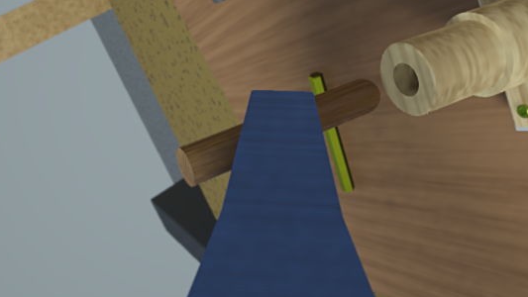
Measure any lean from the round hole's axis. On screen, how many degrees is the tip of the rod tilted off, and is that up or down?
2°, up
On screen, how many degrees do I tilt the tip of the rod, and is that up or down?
2°, down
